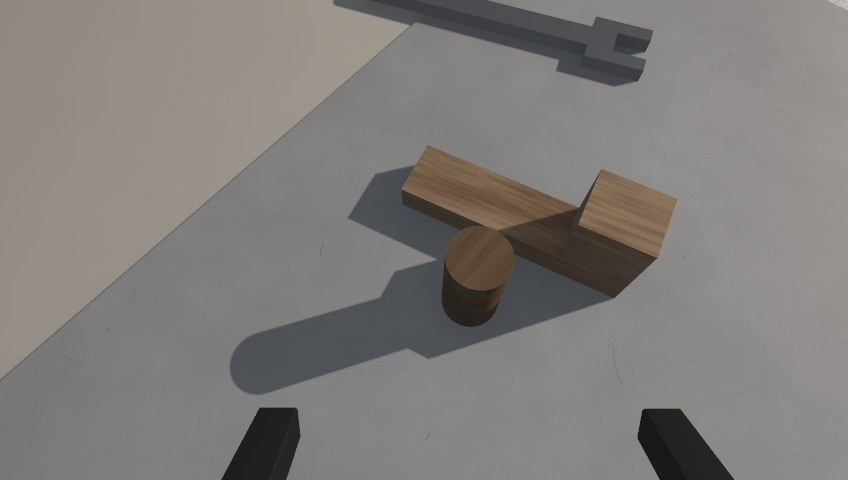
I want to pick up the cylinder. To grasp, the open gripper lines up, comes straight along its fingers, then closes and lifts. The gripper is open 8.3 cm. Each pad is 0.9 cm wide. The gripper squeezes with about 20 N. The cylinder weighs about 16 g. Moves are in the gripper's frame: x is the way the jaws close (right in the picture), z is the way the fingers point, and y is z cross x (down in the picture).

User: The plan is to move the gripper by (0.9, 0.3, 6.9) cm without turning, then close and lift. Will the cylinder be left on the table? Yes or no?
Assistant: Yes

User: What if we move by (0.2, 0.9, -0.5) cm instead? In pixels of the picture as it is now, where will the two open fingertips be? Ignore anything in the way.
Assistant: (306, 470) and (652, 471)
